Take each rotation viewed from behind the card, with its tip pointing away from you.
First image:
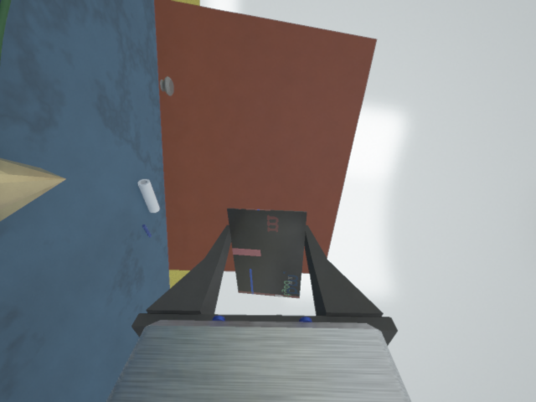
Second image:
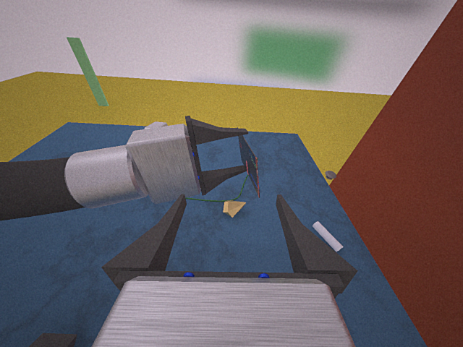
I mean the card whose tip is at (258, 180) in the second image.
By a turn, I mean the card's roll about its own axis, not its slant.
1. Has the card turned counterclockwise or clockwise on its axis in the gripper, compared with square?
Clockwise
